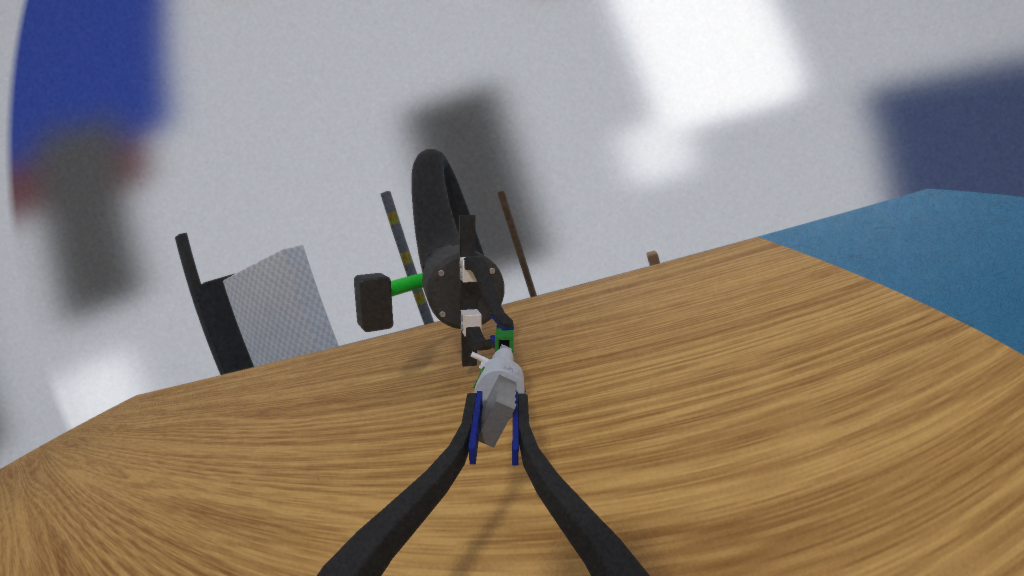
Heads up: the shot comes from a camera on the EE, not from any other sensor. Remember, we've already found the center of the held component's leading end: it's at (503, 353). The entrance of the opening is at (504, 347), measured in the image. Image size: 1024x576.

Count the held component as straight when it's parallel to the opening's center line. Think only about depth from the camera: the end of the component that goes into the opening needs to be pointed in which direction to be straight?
Toward the camera
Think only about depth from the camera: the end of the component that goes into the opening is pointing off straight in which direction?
Away from the camera
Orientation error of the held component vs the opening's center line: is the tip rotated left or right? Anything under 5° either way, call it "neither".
neither
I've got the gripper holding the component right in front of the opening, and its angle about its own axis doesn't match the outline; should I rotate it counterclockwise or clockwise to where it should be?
Rotate it 25.0° counterclockwise.
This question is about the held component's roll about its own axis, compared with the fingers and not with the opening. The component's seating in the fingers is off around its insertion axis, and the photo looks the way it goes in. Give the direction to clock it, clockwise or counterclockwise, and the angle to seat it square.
counterclockwise, 25.0°
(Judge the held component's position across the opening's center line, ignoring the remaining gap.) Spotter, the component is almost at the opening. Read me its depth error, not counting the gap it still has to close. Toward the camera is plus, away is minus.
+3.7 mm
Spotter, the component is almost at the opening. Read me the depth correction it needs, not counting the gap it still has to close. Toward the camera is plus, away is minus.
-3.7 mm
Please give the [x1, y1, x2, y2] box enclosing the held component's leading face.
[494, 343, 511, 362]
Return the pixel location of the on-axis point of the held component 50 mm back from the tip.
(498, 391)
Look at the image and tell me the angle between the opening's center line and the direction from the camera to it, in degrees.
20.5°
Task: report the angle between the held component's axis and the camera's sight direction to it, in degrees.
15.8°
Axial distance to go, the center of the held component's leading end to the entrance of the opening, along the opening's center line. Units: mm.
18.1 mm
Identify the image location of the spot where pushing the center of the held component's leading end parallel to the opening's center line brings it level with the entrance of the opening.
(504, 340)
